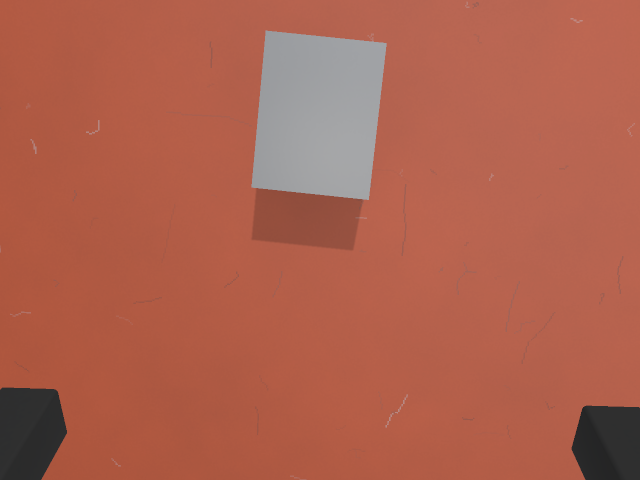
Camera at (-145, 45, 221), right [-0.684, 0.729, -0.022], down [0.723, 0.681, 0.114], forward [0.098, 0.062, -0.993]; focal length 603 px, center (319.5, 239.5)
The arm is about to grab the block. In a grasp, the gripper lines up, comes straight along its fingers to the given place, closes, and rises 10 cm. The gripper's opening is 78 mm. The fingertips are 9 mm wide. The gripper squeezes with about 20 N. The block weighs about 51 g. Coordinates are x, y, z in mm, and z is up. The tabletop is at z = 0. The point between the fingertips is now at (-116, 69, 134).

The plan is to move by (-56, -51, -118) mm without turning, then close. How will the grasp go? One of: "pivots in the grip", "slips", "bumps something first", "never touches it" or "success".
success
